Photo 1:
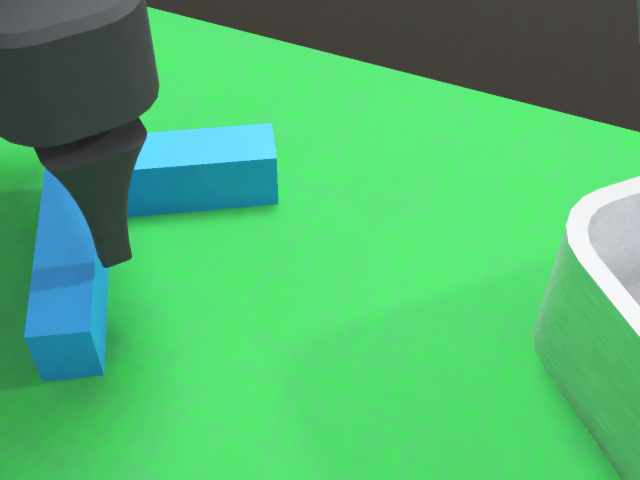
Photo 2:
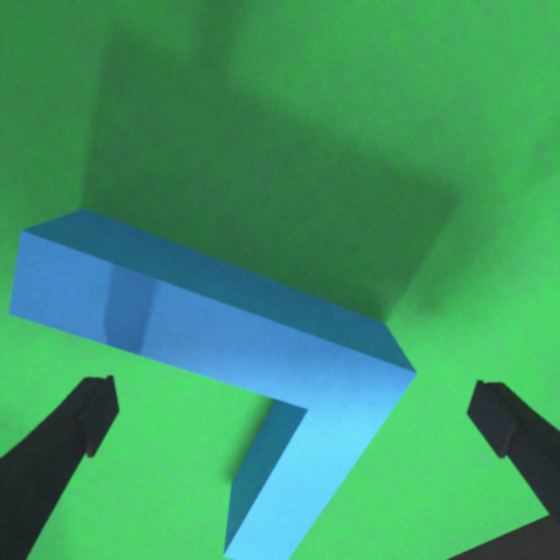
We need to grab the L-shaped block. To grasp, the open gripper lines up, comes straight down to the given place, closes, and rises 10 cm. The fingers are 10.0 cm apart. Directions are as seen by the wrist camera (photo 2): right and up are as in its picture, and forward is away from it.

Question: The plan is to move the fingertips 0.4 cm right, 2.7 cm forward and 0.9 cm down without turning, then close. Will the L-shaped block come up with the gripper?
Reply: Yes

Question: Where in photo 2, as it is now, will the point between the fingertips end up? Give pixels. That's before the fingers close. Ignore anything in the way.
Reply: (305, 394)

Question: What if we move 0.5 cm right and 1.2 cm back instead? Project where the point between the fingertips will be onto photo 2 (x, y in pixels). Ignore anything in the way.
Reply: (321, 411)

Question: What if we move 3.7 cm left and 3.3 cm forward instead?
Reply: (195, 365)

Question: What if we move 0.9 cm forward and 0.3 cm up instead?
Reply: (296, 374)
